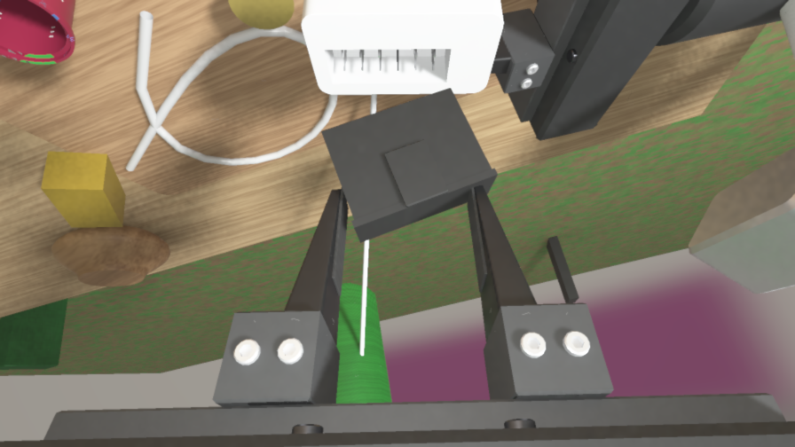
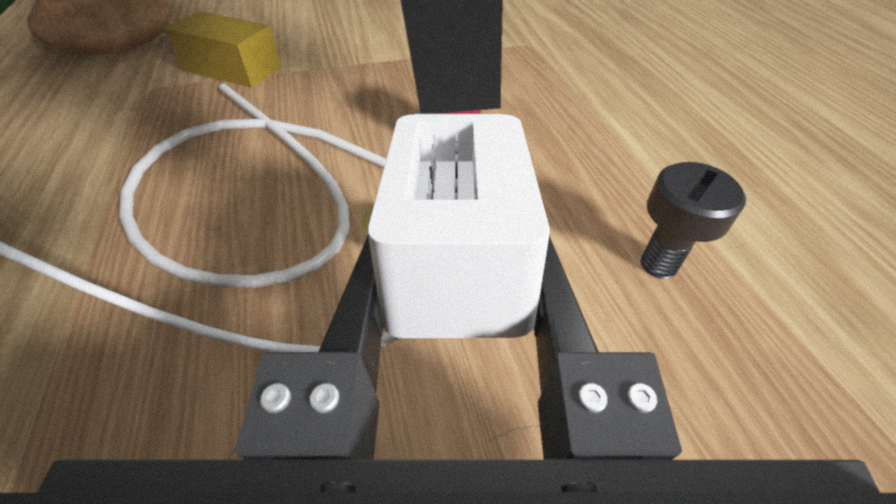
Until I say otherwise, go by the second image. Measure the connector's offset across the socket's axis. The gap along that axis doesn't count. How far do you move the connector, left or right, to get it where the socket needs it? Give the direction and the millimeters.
3.3 mm left
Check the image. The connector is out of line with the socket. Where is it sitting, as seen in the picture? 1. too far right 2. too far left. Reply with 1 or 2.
1
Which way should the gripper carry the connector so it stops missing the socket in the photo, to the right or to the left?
It should carry it to the left.
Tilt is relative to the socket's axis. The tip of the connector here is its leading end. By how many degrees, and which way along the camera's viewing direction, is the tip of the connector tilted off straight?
21° away from the camera
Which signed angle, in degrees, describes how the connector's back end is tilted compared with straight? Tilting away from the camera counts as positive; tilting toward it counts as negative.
-21°
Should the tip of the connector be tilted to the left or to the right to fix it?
The tip should be tilted to the left.
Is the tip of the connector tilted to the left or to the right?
The tip is tilted to the right.
